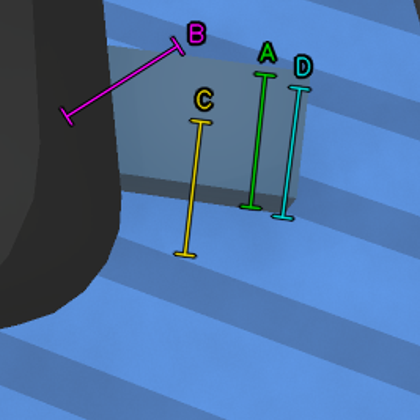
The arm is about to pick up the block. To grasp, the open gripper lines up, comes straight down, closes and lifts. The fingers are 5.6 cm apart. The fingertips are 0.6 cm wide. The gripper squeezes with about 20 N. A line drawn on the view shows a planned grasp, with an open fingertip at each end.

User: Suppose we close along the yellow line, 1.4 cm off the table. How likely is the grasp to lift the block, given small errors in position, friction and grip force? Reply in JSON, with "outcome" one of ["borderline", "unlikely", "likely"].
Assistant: {"outcome": "unlikely"}
